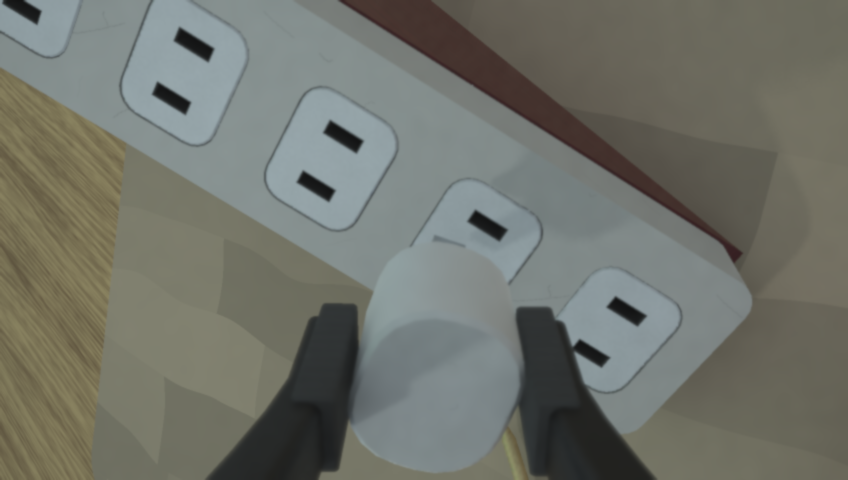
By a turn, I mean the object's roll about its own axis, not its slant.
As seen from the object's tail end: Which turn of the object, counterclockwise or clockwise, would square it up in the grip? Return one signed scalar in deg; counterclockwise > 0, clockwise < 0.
+19
